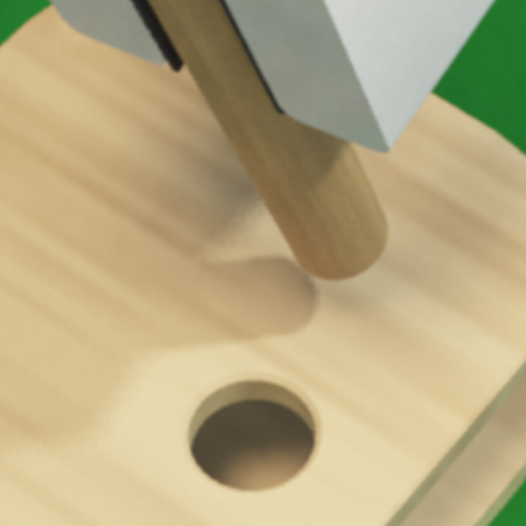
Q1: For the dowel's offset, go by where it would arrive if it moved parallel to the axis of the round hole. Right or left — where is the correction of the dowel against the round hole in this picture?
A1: Left

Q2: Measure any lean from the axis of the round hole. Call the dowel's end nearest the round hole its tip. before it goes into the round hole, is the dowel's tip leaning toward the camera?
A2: no

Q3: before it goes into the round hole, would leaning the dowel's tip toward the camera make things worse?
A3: no

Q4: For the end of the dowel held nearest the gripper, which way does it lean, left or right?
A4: left

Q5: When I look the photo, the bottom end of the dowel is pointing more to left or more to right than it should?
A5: right

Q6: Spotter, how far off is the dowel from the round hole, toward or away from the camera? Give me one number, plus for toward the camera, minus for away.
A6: -14.5 mm
